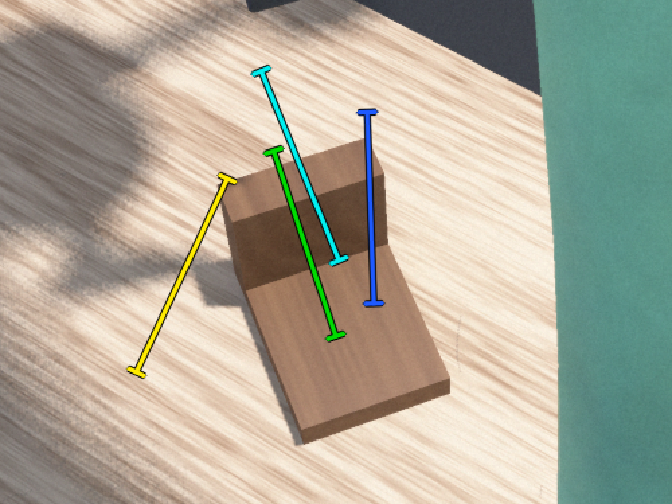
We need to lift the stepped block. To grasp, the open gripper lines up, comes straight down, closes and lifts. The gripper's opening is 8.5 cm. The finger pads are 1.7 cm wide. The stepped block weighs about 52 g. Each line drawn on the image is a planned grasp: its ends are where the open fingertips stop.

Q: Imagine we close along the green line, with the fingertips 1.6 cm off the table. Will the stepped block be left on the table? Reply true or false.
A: false
